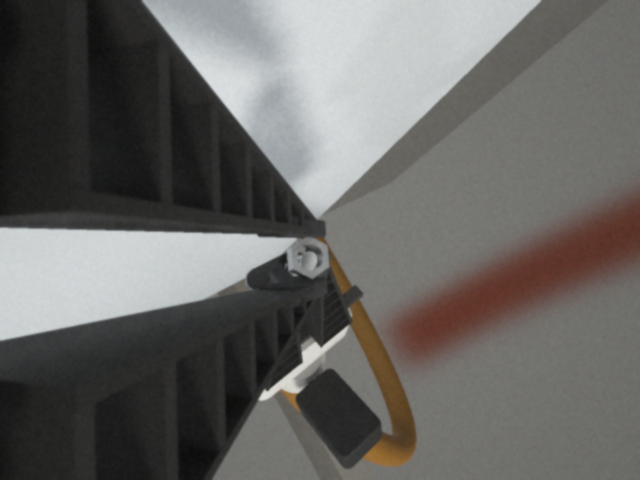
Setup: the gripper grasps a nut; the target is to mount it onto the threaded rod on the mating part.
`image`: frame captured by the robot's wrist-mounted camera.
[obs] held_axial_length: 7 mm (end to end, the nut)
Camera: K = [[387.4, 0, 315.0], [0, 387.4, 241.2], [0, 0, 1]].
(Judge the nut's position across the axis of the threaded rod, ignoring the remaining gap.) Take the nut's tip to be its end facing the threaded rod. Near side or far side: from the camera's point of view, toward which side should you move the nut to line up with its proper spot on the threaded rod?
Far side
